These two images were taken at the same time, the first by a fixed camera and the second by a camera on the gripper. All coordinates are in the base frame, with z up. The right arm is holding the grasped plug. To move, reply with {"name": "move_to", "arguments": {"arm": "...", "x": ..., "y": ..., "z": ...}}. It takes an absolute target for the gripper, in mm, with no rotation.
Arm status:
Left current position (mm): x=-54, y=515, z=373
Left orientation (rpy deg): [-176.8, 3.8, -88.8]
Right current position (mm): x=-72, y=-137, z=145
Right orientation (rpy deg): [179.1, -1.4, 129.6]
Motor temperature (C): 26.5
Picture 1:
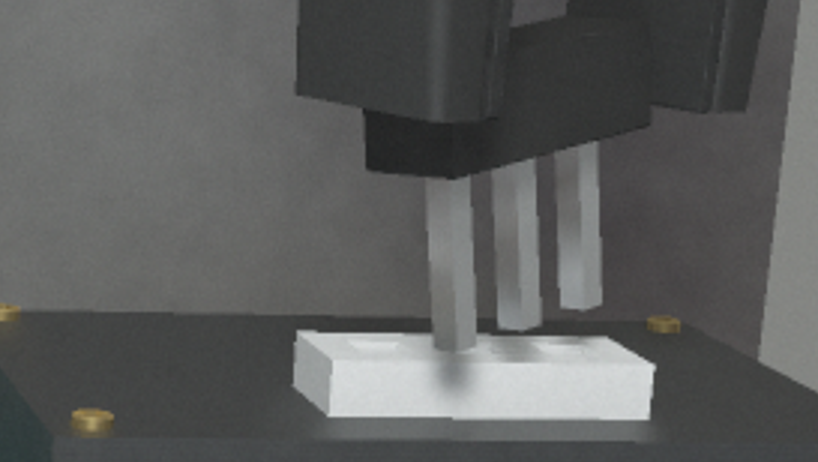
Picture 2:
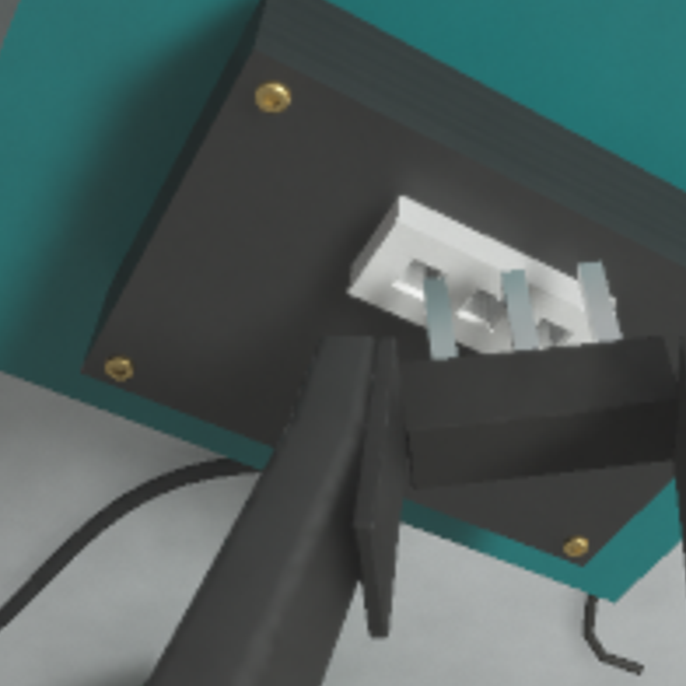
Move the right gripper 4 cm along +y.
{"name": "move_to", "arguments": {"arm": "right", "x": -72, "y": -97, "z": 145}}

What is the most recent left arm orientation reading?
[-176.8, 3.8, -88.8]
